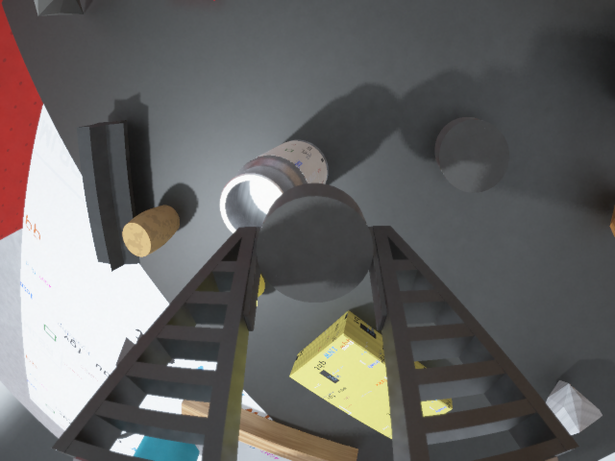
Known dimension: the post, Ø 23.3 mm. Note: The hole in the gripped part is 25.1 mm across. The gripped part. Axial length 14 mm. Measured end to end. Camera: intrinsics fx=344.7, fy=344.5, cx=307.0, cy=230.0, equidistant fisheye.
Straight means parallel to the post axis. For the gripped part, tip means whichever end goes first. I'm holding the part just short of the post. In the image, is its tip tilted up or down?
Down
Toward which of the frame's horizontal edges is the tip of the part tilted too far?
Toward the bottom edge
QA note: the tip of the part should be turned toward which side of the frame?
Right
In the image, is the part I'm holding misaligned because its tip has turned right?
No
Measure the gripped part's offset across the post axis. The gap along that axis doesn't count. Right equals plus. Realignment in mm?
-20.0 mm
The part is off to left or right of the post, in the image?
Right
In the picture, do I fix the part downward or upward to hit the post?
Fix it upward in the picture.
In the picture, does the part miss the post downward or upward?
It misses downward in the picture.
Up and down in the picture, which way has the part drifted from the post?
Down
